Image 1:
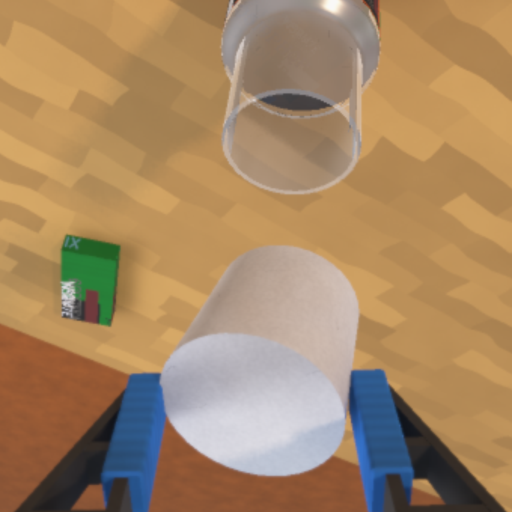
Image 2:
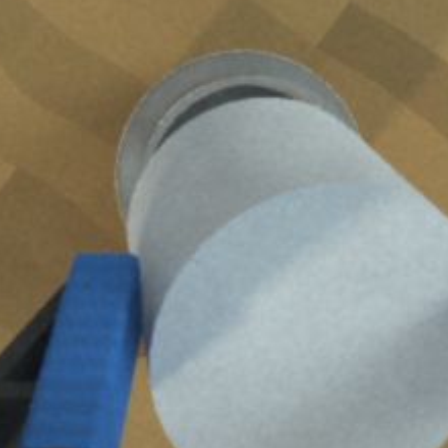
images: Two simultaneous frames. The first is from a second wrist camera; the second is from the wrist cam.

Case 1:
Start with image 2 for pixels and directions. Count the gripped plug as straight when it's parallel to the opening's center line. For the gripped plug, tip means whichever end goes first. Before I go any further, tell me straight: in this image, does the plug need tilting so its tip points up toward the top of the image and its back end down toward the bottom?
No
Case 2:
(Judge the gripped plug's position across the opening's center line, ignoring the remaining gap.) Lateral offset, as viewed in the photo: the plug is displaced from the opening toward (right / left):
Left
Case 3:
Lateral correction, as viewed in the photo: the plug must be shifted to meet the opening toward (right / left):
Right
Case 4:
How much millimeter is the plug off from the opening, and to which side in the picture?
2.6 mm to the left
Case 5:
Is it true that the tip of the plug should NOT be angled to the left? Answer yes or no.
yes
